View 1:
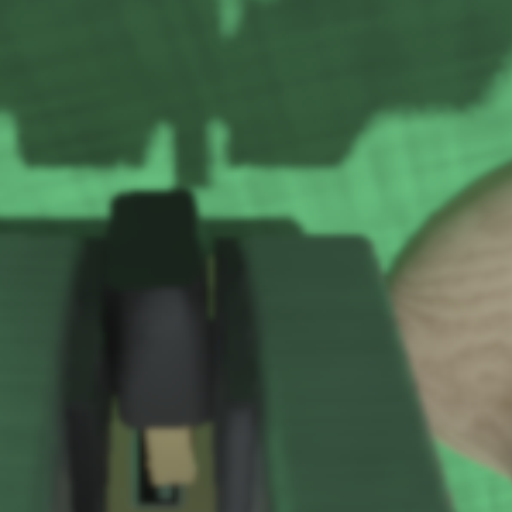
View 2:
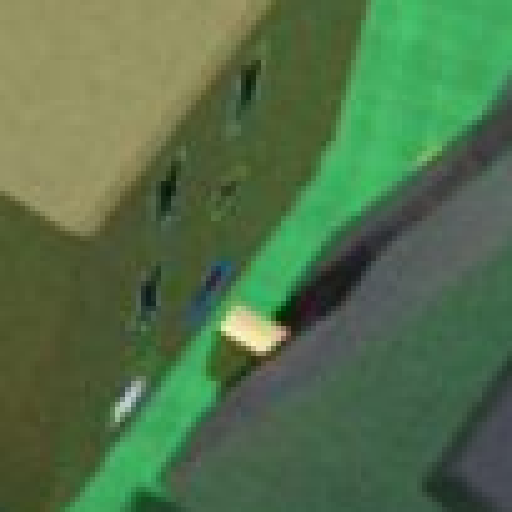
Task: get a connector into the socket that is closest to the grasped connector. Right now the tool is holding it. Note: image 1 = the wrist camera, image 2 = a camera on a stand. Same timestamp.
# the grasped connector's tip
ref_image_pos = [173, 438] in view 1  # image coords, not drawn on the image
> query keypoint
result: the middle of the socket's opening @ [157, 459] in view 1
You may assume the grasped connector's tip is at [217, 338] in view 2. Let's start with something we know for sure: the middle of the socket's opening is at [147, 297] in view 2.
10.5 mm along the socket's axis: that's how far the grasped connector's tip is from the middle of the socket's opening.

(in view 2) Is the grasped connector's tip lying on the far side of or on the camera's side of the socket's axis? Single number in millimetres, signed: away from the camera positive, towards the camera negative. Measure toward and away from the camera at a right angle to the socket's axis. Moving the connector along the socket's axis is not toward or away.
-3.7
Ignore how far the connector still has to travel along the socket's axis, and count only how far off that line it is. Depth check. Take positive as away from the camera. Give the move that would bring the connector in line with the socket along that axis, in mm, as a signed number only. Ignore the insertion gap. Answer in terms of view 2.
+3.7
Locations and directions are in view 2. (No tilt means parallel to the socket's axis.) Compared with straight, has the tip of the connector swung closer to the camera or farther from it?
closer
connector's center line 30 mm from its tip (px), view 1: [154, 252]
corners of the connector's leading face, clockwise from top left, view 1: [153, 396], [193, 394], [195, 483], [152, 485]
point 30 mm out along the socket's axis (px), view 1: [157, 309]
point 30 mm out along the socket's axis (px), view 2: [363, 424]
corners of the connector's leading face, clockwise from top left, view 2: [234, 300], [218, 347], [200, 375], [216, 328]
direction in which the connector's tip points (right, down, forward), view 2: [-0.86, -0.48, 0.16]
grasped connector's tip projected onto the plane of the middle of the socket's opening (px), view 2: [142, 294]
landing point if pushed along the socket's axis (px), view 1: [172, 483]
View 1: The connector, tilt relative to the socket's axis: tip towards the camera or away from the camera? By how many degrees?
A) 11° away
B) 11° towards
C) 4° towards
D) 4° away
C
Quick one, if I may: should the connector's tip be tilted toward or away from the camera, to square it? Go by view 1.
Away
